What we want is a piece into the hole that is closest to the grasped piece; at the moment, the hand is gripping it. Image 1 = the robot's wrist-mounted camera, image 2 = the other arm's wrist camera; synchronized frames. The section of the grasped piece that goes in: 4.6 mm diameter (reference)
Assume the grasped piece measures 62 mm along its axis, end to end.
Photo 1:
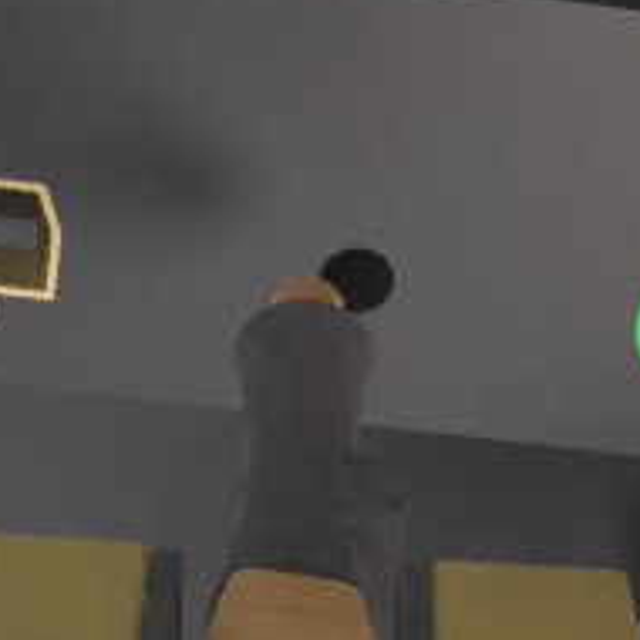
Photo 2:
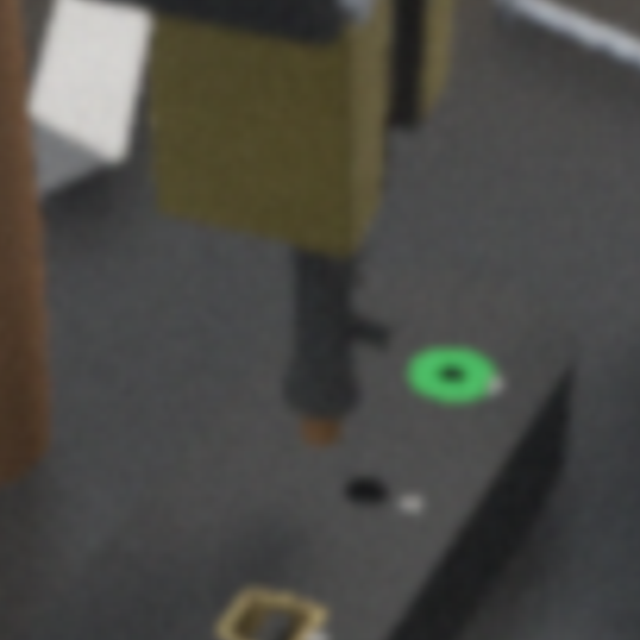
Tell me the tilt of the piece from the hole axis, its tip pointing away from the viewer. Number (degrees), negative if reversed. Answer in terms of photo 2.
+4
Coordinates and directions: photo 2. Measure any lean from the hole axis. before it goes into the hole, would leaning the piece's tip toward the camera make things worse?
no
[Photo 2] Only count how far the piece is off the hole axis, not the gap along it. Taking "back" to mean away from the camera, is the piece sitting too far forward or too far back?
too far forward
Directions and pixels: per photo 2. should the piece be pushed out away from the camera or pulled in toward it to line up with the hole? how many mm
pushed out away from the camera, 2.5 mm
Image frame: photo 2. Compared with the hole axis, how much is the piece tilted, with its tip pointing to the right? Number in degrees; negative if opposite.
0
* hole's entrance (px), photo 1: [356, 281]
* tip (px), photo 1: [308, 306]
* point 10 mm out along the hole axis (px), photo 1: [364, 363]
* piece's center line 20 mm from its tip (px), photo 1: [296, 498]
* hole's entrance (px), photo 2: [367, 491]
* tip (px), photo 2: [321, 433]
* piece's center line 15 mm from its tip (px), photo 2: [322, 329]
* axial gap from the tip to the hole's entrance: 0.99 cm
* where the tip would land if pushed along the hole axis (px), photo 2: [320, 503]
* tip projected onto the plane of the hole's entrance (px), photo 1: [302, 226]
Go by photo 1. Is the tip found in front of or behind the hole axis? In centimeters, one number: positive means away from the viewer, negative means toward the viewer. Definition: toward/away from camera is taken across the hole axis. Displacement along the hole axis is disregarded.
-0.47
